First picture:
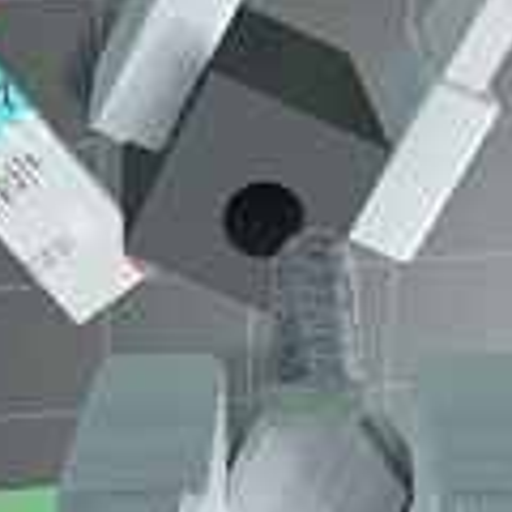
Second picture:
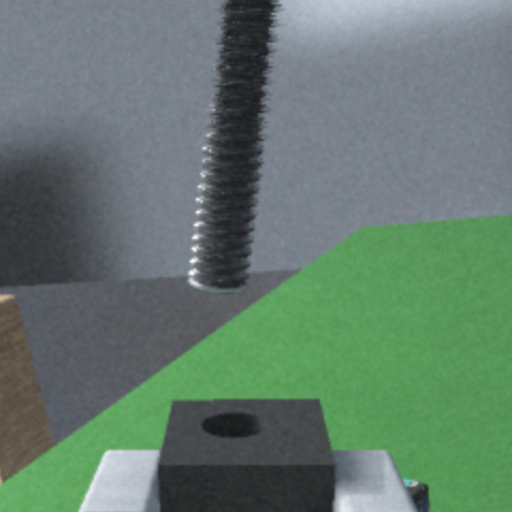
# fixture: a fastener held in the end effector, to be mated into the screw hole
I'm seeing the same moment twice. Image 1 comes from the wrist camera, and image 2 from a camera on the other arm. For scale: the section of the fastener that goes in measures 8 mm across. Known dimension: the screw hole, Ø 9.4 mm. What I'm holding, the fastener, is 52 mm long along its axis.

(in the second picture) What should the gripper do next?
Tilt the fastener's back end 7° left, pivoting on its tip. Shift the fastener 1.8 mm right and 4.6 mm away from the camera. Then push it straight in.
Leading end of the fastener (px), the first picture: (315, 265)
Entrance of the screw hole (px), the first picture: (263, 220)
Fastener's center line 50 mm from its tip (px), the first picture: (317, 484)
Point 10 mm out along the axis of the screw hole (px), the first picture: (270, 254)
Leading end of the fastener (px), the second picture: (218, 286)
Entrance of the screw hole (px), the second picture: (233, 424)
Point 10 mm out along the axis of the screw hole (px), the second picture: (232, 358)
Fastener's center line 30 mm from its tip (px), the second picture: (247, 31)
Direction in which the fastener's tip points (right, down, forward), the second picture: [-0.09, 0.91, 0.40]
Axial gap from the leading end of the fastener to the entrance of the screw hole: 21.3 mm
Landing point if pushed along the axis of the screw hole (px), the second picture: (220, 437)
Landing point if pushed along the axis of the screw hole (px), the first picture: (295, 191)
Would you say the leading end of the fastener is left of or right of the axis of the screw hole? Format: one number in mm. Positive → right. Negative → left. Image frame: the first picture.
4.3
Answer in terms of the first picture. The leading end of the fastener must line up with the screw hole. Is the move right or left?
Left
